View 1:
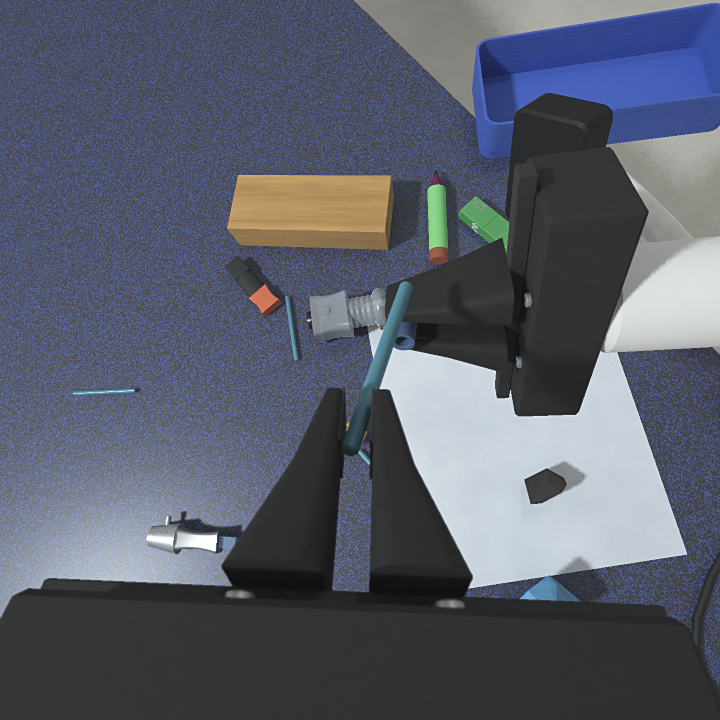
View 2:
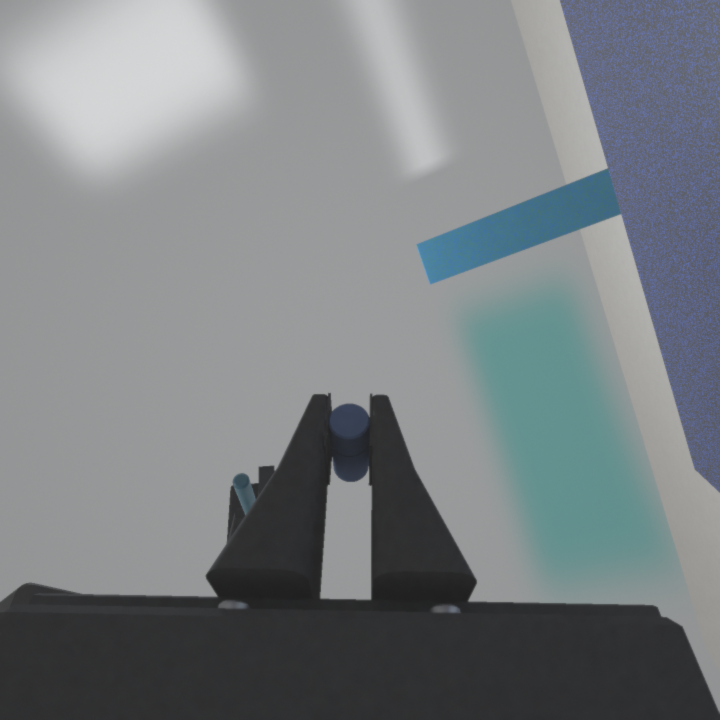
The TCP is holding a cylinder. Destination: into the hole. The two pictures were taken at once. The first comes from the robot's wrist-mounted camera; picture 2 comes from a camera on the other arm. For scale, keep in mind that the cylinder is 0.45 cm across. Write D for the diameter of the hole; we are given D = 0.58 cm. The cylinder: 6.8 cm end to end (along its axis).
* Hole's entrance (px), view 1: (402, 342)
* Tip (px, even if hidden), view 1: (406, 286)
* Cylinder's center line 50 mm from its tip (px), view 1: (368, 397)
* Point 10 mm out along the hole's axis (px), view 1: (399, 362)
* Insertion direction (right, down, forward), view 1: [0.17, -0.77, 0.61]
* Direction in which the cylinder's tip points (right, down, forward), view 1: [0.27, -0.70, 0.66]
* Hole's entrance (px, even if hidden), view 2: (351, 465)
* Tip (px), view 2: (240, 480)
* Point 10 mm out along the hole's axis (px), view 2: (351, 480)
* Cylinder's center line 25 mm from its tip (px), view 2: (250, 506)
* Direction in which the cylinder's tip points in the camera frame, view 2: [0.10, -0.55, -0.83]
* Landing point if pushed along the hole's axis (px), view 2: (240, 479)
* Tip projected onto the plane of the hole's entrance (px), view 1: (406, 284)
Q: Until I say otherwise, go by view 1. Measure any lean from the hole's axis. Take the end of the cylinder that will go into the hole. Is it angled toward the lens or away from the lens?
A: Away from the lens
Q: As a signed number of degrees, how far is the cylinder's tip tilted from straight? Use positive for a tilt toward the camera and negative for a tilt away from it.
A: -5°
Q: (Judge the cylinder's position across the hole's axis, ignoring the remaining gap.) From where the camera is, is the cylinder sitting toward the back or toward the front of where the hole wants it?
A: front
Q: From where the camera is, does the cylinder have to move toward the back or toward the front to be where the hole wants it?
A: back
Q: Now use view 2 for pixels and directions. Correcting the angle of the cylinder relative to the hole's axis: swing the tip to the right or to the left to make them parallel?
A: Left
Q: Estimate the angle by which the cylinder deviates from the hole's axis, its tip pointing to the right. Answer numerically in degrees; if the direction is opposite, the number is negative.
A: 4
